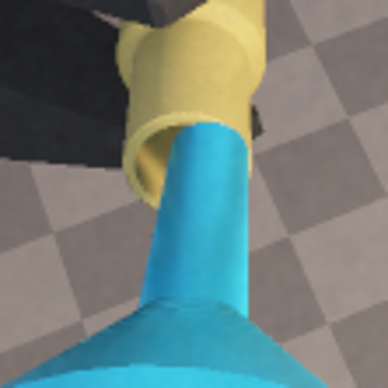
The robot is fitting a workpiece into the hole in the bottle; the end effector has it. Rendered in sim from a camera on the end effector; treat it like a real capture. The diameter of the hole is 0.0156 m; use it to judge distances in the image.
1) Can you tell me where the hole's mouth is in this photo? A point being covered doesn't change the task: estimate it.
(187, 166)
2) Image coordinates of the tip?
(209, 153)
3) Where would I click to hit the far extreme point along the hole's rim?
(186, 207)
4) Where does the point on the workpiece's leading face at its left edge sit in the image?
(170, 150)
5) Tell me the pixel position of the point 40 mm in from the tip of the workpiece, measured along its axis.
(189, 344)
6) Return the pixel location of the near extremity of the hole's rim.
(188, 124)
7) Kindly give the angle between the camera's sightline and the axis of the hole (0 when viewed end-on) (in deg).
35.9 deg
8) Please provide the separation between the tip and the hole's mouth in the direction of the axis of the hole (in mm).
5.1 mm
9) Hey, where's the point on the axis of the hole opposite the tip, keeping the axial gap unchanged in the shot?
(186, 187)
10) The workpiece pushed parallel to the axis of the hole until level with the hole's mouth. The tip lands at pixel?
(210, 133)
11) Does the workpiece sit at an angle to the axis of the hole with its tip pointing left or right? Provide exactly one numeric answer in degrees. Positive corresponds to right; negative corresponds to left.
2.8
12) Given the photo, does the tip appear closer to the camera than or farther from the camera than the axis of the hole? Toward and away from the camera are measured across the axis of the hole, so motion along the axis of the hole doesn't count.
Closer
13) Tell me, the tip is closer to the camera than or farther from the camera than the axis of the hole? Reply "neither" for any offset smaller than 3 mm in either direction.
Closer
